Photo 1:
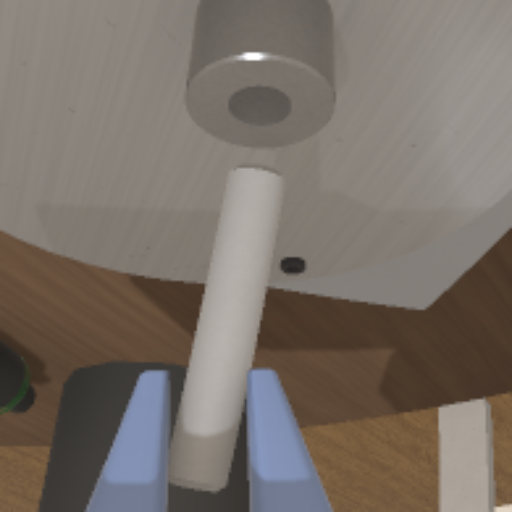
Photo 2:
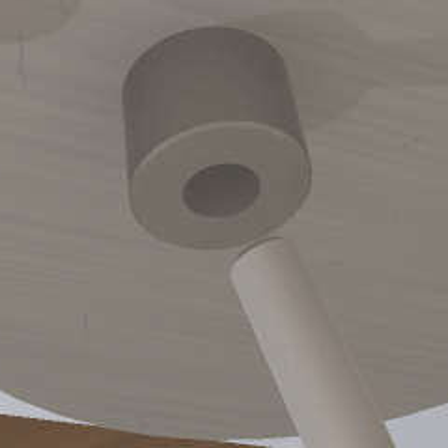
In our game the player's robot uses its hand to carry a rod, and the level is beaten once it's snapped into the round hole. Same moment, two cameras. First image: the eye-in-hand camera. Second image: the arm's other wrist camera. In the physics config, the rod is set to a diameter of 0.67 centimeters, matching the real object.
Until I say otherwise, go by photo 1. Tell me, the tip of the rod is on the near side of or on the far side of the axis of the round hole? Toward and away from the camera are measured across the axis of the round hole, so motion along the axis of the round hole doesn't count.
Far side

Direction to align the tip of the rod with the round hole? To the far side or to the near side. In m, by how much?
0.0026 m to the near side

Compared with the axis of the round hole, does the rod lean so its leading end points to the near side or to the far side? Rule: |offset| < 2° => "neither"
Near side

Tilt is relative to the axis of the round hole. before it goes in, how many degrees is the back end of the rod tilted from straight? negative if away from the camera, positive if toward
-16°

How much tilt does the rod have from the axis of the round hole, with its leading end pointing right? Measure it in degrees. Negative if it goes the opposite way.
6

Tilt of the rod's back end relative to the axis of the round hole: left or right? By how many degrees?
6° left
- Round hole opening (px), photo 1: [259, 106]
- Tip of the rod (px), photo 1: [258, 170]
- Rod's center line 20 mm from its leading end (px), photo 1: [225, 338]
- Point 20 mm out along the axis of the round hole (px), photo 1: [250, 252]
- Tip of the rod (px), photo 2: [260, 252]
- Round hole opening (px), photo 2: [222, 191]
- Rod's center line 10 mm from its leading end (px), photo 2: [305, 351]
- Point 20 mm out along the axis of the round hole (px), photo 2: [251, 377]
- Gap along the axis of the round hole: 0.0076 m
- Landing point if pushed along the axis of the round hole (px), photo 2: [248, 189]
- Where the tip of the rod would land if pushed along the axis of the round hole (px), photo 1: [261, 119]
